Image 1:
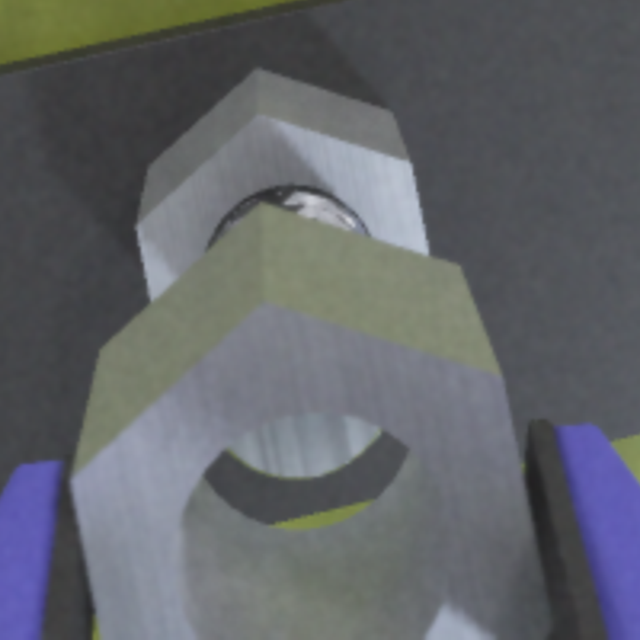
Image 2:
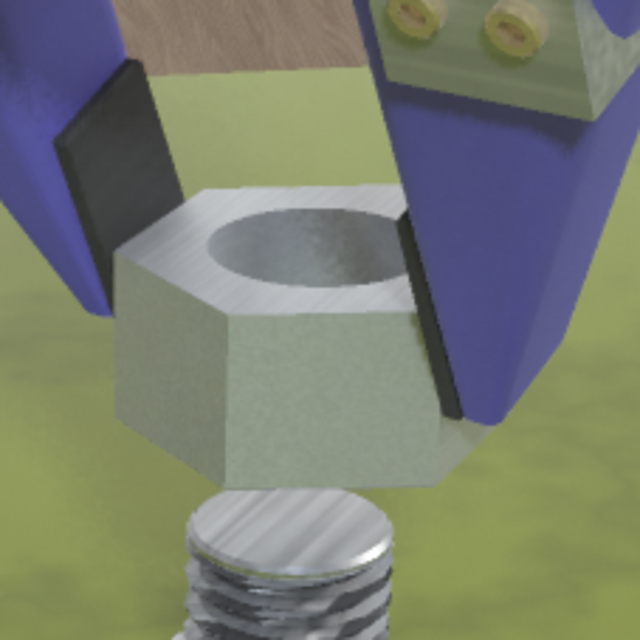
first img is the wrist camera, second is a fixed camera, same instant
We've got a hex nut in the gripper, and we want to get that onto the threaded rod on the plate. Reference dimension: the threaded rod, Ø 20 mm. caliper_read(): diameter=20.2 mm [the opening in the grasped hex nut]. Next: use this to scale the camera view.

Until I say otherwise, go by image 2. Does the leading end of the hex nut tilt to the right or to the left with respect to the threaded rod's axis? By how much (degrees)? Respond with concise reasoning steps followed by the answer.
Leading end at (312, 416)
10 mm back along its center line: (315, 317)
If it were straight, that would be at (315, 317)
The difference has a component of 0.0 px to the right
At about 11.03 px/mm, that's 0.0 / 11.03 = 0.0 mm
Its tail end leans asin(0.0 / 10) = 0° that way
Final answer: 0°
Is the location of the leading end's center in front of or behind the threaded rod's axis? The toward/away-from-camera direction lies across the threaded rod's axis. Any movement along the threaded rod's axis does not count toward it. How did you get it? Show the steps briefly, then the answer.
Image 2: leading end at (312, 416), threaded rod at (290, 523)
Image 1: leading end at (302, 410), threaded rod at (298, 380)
Let g be the gap along the axis, d the offset away from image 2's camera, and s the offset to the right in image 2
s ≈ 1.7 mm
In image 2 it looks 10.1 mm out along the axis: 0.9 g + 0.44 d = 10.1
In image 1 it looks 2.2 mm out along the axis: 0.5 g - 0.74 d - 0.44 s = 2.2
Solving: g = 9.9 mm, d = 2.7 mm
Final answer: behind
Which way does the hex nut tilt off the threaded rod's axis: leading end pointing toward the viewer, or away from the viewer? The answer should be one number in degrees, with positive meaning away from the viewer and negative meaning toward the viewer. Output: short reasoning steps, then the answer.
If it were straight, the hex nut would be seen about 66° from end-on
It's seen about 66° from end-on
Its tail end leans 66 - 66 = 0°
Final answer: 0
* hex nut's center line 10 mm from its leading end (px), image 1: (308, 489)
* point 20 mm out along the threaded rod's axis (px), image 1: (310, 531)
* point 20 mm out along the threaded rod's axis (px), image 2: (296, 327)
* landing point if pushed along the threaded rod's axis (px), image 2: (308, 511)
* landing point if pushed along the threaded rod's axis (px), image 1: (297, 346)
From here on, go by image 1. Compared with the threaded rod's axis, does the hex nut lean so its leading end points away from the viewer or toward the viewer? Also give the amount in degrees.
0°
